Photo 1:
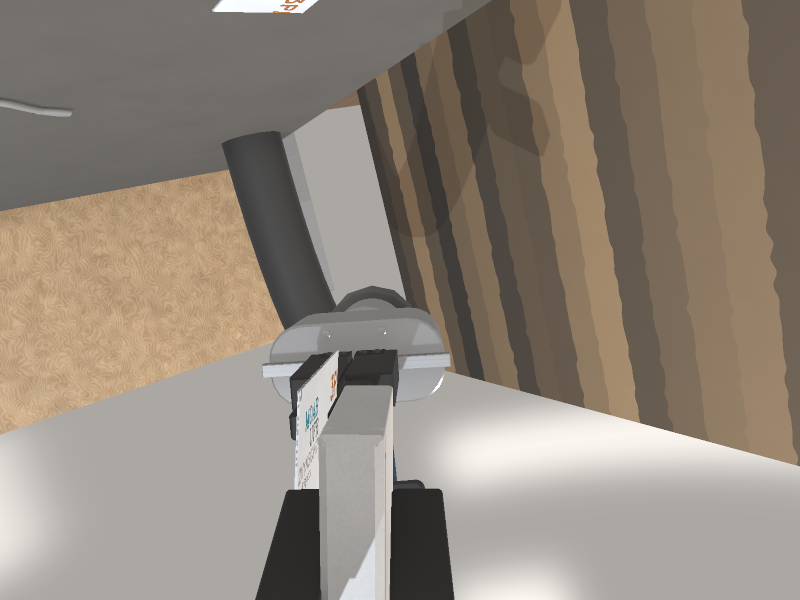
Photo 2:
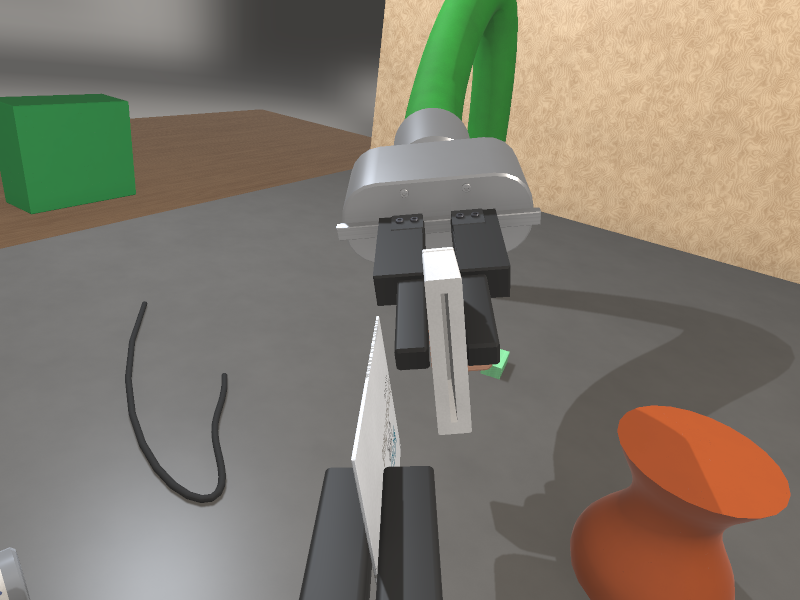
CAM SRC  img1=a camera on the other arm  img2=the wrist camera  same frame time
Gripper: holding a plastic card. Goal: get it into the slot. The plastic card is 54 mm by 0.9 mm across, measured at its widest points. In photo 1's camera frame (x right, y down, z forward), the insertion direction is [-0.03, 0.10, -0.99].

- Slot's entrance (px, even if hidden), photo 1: x=368, y=501
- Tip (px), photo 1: x=296, y=478
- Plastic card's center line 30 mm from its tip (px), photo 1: x=313, y=447
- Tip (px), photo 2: x=389, y=383
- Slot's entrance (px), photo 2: x=449, y=360
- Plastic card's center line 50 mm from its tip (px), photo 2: x=381, y=465
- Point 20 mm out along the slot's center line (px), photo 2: x=453, y=387
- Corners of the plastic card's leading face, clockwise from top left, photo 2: x=377, y=319, x=379, y=319, x=400, y=443, x=397, y=443
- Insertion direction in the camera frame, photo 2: [0.01, -0.37, 0.93]
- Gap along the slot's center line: 11.1 mm
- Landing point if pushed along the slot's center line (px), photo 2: x=389, y=369
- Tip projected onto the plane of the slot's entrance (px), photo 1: x=287, y=495
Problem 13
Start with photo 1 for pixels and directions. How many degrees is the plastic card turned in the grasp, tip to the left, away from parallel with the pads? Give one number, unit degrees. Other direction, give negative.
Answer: -1
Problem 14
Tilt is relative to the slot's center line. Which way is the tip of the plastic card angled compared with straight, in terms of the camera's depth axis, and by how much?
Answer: Toward the camera, 3°
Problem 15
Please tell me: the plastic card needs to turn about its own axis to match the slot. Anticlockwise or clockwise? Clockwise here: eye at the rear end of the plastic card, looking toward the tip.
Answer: Clockwise
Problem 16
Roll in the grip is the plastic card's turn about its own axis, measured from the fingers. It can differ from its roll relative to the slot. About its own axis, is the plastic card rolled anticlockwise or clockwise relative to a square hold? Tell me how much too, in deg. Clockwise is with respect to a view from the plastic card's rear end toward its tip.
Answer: Anticlockwise, 6 deg
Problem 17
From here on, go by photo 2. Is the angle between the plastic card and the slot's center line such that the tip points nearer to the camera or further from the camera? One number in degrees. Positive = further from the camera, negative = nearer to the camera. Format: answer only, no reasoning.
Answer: 3
